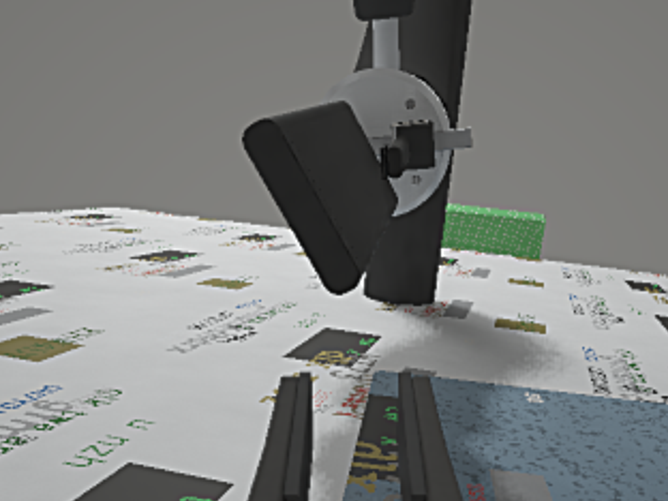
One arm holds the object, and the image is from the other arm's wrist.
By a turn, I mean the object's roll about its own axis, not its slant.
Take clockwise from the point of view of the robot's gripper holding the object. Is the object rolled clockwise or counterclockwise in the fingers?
clockwise

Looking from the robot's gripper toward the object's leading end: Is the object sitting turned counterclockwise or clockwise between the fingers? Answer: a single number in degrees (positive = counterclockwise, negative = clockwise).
-23

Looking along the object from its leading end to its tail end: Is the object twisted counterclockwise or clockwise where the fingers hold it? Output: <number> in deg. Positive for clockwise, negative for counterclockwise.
-23

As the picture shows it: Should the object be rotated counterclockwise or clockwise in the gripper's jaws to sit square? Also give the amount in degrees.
clockwise, 23 degrees
